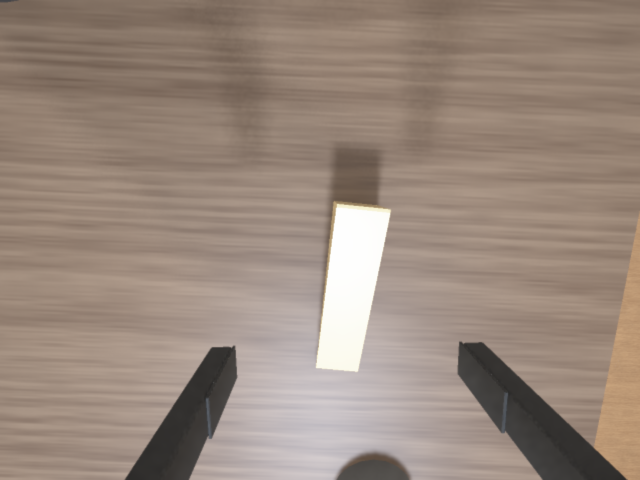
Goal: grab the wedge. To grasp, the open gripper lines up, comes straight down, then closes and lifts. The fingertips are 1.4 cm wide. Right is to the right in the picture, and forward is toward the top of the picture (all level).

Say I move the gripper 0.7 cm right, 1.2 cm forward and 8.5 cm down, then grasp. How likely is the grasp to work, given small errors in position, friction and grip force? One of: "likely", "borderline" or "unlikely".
likely

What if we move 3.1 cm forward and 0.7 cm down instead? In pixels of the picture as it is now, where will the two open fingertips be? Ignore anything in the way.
[237, 281] and [455, 278]

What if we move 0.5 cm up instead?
[233, 366] and [463, 362]
